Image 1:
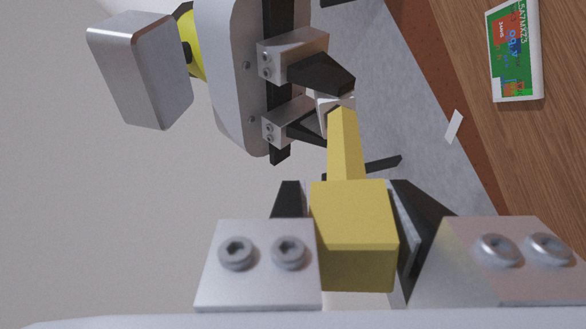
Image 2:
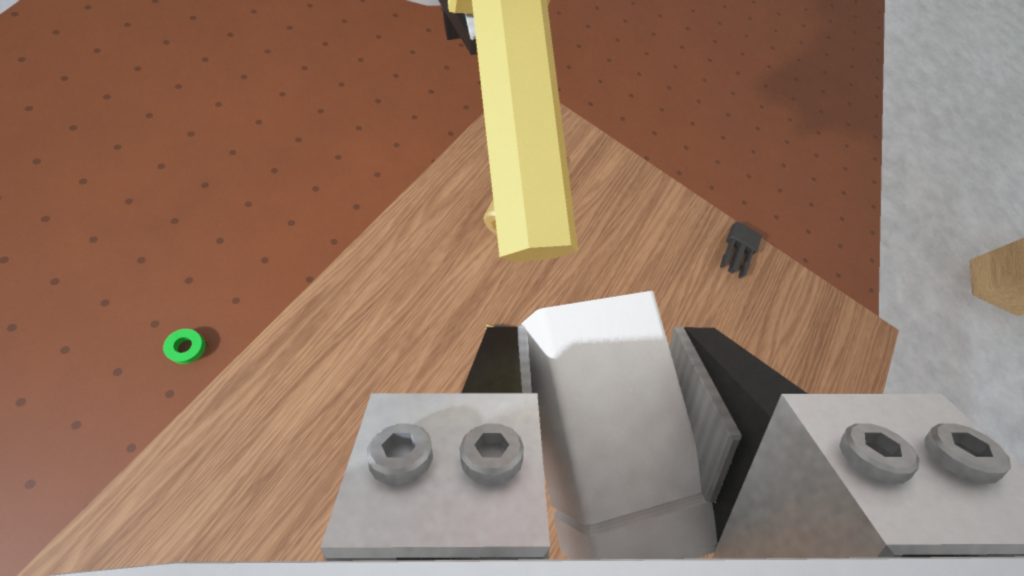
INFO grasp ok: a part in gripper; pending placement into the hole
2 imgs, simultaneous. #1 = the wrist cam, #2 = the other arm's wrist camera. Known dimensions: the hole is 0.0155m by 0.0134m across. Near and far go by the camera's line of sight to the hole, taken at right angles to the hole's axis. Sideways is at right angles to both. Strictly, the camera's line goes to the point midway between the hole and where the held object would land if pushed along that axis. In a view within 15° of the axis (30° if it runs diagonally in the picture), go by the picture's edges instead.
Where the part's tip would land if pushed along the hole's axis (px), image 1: [338, 110]
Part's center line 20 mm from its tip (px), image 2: [526, 143]
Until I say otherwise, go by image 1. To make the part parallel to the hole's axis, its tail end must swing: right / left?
Right
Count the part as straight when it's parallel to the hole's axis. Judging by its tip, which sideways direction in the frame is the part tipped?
Right
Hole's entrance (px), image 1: [338, 119]
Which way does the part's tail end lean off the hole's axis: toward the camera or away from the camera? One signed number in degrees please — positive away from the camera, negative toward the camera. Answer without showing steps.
+1
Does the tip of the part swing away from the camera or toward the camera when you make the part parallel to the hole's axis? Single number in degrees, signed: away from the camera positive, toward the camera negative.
+1
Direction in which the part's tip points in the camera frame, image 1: [0.11, -0.61, 0.78]
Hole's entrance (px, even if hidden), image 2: [579, 312]
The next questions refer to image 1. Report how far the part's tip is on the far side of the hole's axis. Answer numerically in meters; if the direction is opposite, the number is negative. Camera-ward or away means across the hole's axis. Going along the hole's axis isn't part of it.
-0.0044
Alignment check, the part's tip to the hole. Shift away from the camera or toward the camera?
Away
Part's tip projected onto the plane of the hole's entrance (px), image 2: [554, 316]
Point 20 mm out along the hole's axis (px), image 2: [553, 204]
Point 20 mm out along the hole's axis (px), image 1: [345, 138]
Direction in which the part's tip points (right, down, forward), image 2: [0.11, 0.99, -0.11]
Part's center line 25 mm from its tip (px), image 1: [344, 152]
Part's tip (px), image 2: [539, 254]
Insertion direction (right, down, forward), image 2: [0.20, 0.95, -0.23]
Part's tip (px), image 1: [342, 120]
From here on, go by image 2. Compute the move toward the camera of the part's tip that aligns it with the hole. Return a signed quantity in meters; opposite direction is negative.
-0.0015
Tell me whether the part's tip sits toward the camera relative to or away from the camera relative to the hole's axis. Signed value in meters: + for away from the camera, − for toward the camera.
-0.0015
